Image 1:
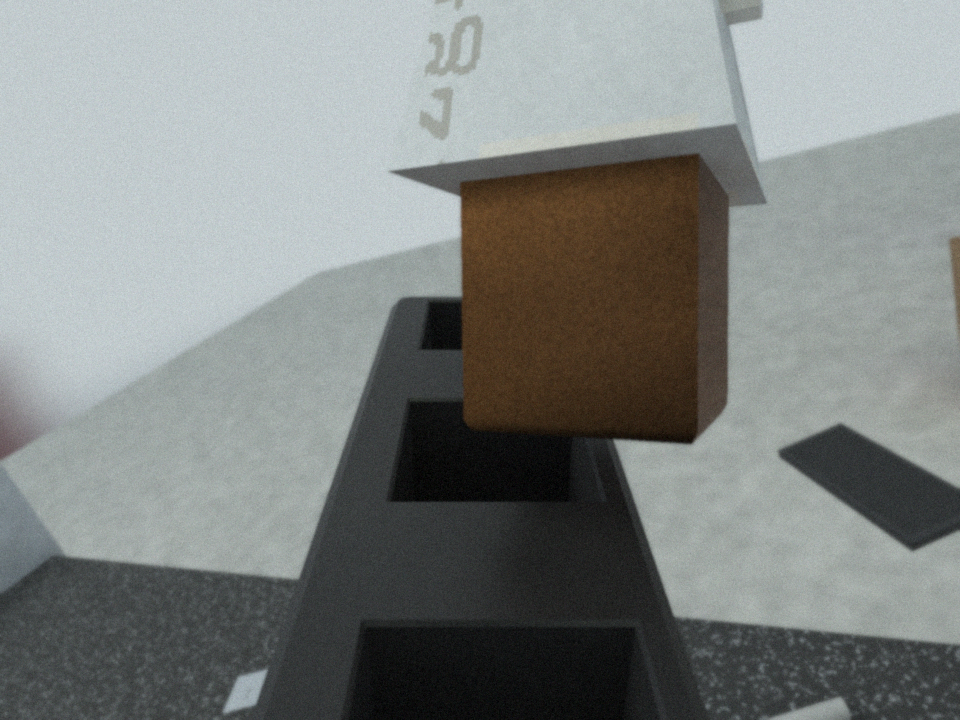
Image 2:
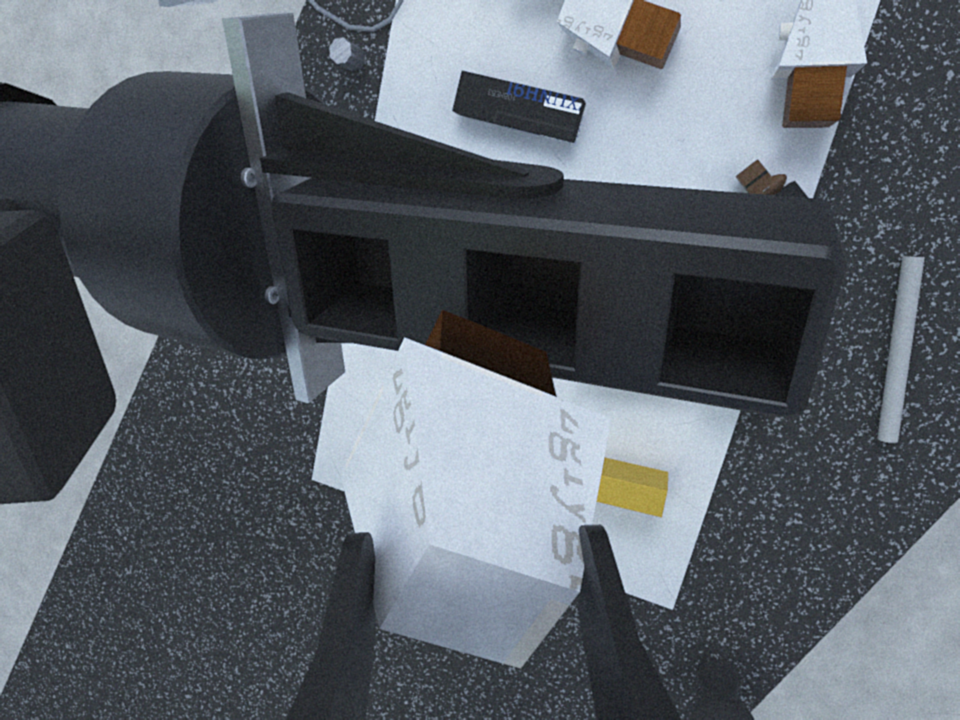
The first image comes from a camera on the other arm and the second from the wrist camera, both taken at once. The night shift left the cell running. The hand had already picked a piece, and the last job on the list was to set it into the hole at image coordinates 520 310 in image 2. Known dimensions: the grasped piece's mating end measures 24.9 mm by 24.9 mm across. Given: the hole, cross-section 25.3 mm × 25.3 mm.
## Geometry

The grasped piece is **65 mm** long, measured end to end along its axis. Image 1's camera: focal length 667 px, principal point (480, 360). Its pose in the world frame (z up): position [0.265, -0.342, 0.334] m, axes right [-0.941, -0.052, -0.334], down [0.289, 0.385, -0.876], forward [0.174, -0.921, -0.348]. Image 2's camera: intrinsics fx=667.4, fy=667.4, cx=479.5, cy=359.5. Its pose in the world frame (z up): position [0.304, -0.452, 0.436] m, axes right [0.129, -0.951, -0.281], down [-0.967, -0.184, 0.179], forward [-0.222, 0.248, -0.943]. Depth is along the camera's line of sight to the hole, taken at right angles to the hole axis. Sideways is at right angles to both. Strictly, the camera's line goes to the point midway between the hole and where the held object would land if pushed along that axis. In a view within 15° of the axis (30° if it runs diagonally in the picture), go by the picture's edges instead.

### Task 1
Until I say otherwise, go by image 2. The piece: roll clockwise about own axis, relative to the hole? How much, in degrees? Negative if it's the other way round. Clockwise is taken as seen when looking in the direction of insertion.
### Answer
26
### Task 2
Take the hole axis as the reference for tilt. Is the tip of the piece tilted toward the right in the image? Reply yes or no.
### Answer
no
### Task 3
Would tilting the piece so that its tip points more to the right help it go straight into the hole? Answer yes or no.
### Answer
yes
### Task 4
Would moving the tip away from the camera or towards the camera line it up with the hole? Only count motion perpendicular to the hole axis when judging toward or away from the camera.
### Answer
Towards
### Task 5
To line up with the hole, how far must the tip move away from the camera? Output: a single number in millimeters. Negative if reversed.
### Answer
-15.6
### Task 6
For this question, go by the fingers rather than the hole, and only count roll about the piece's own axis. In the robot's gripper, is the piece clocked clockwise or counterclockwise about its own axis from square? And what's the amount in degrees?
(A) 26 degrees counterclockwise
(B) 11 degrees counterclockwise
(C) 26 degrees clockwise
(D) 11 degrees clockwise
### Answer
C
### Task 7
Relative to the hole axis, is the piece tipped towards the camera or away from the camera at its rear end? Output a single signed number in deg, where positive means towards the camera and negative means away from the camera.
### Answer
12
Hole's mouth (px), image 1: (494, 442)
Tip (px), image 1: (605, 421)
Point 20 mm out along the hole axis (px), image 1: (495, 305)
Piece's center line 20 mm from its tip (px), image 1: (604, 252)
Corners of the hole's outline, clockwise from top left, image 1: (410, 398), (575, 398), (602, 499), (390, 499)
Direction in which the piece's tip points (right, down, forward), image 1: [0.01, 1.00, 0.06]
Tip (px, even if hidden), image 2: (470, 373)
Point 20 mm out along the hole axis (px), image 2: (490, 354)
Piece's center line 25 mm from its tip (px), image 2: (473, 440)
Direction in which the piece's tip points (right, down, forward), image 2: [-0.03, -0.50, 0.87]
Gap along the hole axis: 8.5 mm
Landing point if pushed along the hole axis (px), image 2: (483, 355)
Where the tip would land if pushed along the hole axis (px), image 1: (599, 480)
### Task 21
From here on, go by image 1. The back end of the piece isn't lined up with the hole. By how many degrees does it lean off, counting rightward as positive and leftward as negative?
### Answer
-3°
